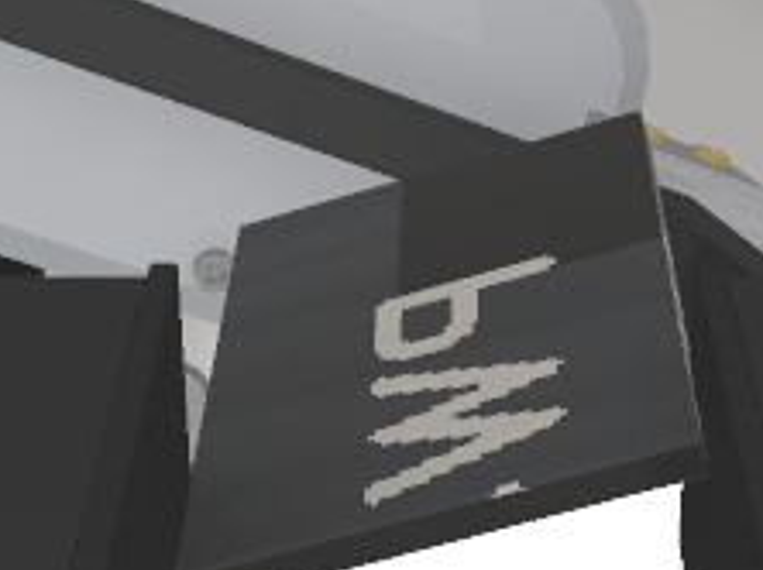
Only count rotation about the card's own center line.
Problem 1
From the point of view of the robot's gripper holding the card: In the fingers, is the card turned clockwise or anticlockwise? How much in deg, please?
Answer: 18 deg anticlockwise
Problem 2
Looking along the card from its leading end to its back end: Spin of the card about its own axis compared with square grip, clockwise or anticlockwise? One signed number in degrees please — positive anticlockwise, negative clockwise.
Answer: -18
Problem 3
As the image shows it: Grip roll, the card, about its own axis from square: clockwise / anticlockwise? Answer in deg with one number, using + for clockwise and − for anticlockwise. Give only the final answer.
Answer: -18
